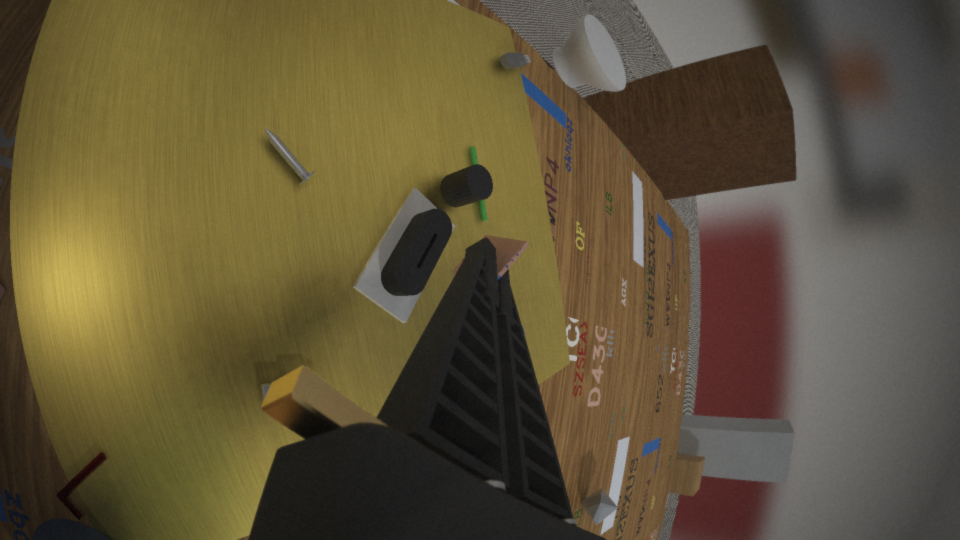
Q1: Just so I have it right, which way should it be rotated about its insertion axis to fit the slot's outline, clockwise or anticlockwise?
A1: Anticlockwise
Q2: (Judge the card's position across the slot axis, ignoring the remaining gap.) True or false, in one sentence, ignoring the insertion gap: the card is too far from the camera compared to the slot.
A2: False, it is not too far from the camera.
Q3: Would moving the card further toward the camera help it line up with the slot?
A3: No
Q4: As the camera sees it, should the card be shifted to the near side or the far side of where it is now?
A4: the far side
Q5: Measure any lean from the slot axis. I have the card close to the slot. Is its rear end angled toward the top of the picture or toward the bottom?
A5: Bottom
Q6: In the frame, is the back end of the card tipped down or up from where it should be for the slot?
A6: down
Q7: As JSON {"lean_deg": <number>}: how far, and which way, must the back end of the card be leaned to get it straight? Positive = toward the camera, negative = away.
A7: {"lean_deg": -16.1}
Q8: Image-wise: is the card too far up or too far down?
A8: Too far down
